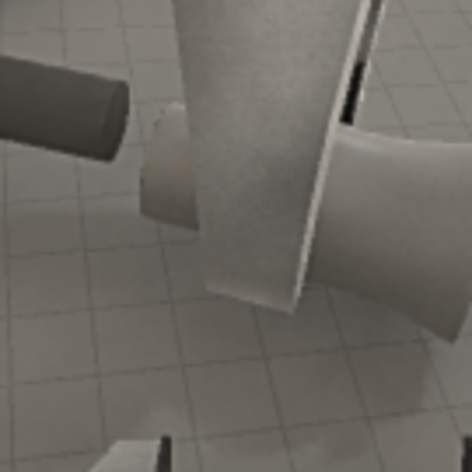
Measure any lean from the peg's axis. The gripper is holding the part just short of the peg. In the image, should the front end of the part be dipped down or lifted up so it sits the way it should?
down
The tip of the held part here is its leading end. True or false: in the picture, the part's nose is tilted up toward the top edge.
True
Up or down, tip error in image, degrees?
Up 2.0°
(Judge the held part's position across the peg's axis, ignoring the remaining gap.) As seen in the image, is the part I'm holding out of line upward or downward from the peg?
downward
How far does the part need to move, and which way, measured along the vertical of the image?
4.9 mm toward the top
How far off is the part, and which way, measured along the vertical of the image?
4.9 mm toward the bottom
